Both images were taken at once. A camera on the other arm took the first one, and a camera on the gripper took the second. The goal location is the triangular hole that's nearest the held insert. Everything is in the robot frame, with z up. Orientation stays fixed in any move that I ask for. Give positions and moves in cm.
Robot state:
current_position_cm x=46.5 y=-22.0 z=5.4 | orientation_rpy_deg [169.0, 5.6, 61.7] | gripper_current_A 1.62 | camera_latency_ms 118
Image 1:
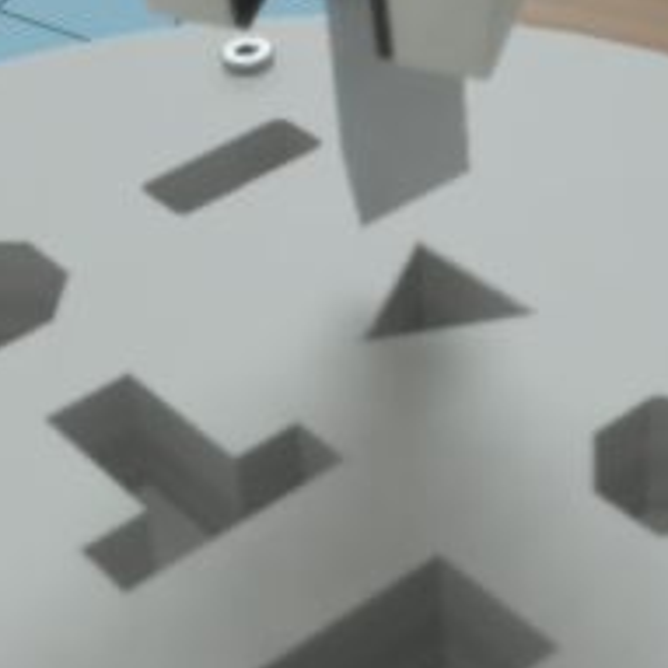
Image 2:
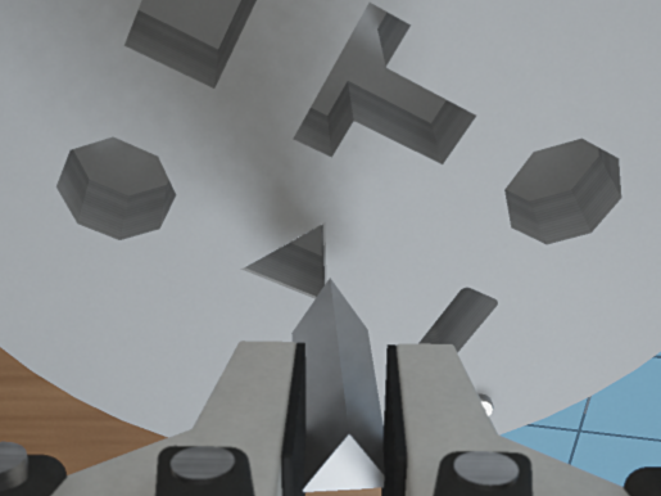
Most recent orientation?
[169.0, 5.6, 61.7]
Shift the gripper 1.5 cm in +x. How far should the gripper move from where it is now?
x=1.5 y=0.0 z=0.0
